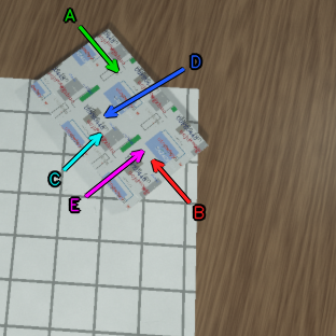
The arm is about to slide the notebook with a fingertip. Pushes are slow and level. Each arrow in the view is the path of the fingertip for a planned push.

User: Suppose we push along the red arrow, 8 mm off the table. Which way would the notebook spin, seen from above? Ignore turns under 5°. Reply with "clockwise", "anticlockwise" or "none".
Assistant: none
